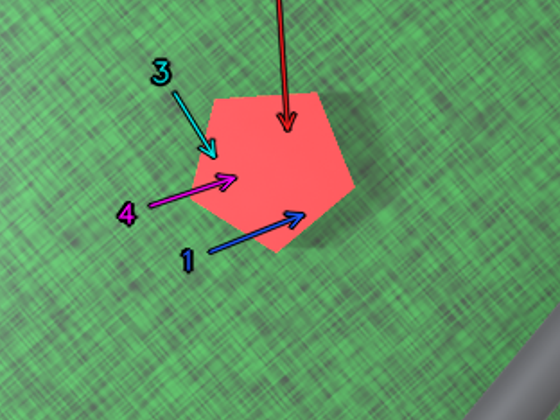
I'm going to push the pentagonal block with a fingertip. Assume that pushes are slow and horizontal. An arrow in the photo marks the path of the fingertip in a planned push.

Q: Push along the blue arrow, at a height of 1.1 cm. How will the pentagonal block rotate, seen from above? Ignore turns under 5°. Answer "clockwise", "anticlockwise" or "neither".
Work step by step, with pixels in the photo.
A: The push goes from (210, 251) to (302, 215).
In the photo, it goes mostly right.
The center of mass is at (269, 165).
The push's line passes below the center of mass.
Pushing right, below the center of mass, turns it counterclockwise.
Answer: anticlockwise
